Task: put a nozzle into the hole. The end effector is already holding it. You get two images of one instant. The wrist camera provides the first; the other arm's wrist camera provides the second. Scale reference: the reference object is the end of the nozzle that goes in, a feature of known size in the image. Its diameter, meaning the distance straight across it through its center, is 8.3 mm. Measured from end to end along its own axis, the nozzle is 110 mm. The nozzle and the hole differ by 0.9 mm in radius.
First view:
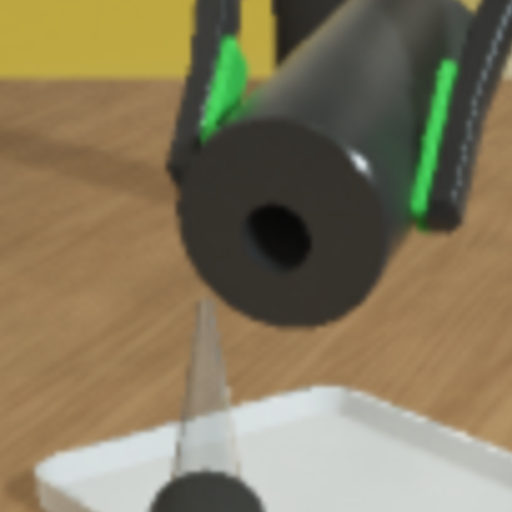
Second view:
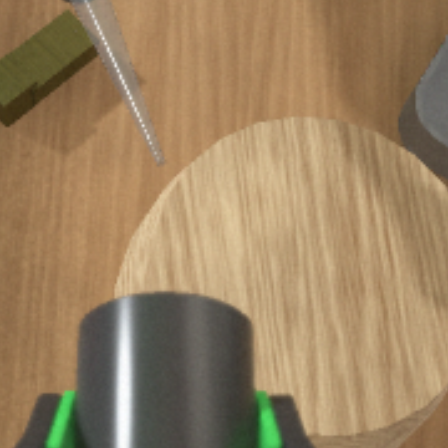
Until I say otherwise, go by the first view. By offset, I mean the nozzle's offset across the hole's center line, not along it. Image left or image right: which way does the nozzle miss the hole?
Image right

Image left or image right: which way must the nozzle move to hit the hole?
Image left

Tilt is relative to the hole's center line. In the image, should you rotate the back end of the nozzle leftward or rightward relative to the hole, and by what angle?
Leftward, 20°

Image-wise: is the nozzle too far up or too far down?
Too far up

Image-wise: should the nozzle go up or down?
Down

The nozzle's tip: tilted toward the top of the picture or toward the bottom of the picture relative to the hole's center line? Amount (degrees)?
1 deg up

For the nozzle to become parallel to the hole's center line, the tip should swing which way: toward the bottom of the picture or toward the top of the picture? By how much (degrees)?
1 deg down
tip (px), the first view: (205, 304)
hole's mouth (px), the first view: (276, 238)
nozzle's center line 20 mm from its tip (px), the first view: (206, 383)
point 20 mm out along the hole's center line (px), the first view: (228, 296)
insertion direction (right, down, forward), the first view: [0.30, -0.56, 0.77]
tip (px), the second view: (161, 163)
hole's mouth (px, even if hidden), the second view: (169, 335)
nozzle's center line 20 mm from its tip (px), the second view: (127, 83)
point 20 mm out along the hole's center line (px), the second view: (169, 238)
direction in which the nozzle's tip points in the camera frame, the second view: [0.34, 0.88, -0.34]
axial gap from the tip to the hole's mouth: 33.2 mm
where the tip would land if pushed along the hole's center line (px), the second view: (159, 322)
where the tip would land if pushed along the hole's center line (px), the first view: (287, 206)

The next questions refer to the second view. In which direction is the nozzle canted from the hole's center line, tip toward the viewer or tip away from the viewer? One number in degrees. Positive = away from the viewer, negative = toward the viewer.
-1

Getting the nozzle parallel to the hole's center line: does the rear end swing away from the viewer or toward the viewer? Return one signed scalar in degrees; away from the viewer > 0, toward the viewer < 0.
-1
